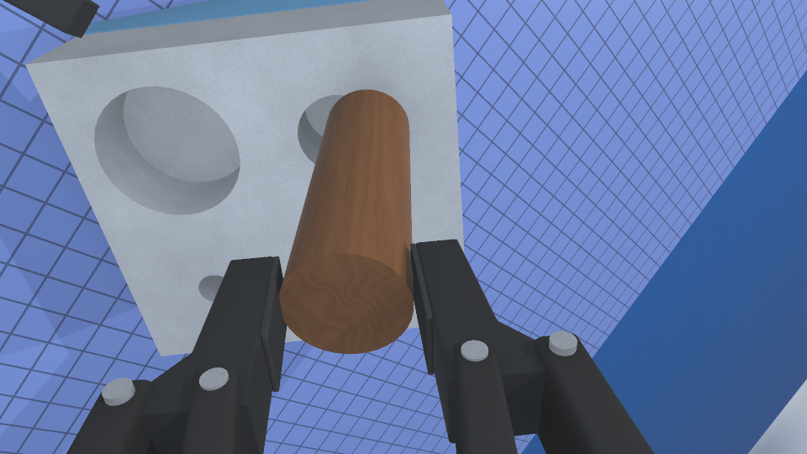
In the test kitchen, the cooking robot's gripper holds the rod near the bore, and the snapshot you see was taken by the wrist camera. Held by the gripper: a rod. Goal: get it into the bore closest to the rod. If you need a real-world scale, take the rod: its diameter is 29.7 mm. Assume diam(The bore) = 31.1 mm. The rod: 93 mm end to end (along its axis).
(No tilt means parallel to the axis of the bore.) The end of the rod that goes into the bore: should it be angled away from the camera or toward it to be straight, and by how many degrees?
Away from the camera, 3°
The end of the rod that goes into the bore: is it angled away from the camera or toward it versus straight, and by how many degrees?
Toward the camera, 3°
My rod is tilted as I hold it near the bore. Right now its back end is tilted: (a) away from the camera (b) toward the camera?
a
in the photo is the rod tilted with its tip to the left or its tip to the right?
right
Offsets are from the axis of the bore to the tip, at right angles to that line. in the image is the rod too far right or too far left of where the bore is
too far right
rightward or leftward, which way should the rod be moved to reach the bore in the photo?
leftward
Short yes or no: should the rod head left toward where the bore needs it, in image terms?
Yes
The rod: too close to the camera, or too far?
Too close
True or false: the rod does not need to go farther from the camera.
False
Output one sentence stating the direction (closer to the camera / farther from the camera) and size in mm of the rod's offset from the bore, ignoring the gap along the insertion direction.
The rod is 6.9 mm closer to the camera.
